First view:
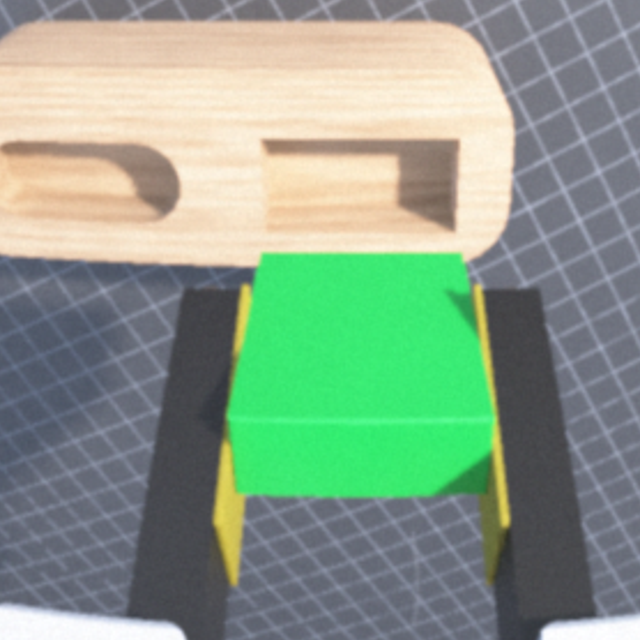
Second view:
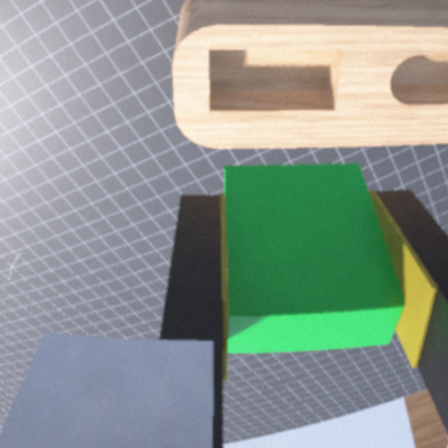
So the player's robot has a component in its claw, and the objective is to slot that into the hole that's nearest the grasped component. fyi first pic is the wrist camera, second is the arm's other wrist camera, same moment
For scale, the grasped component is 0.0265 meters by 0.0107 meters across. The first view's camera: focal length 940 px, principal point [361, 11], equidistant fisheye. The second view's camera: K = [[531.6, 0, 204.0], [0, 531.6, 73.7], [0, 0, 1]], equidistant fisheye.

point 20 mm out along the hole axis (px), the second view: [283, 124]
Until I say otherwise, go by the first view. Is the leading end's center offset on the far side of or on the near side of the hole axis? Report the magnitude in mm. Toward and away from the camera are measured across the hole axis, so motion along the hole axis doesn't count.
2.7 mm to the near side
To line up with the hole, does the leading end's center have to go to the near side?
no
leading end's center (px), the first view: [361, 286]
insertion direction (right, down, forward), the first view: [0.00, -0.24, 0.97]
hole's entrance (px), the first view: [360, 187]
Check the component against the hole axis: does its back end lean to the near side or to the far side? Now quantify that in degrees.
0°
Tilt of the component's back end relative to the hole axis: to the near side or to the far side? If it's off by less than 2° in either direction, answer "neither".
neither
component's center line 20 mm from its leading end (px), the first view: [361, 373]
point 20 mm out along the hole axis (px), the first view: [360, 242]
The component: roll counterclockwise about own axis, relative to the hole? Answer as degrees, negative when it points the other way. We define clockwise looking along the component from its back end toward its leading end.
0
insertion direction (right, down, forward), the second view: [0.02, -0.48, 0.88]
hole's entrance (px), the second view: [274, 81]
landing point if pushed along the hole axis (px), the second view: [273, 90]
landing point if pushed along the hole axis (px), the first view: [361, 173]
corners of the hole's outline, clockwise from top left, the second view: [208, 49], [342, 49], [335, 110], [209, 111]
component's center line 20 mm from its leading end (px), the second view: [302, 258]
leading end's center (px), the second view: [290, 184]
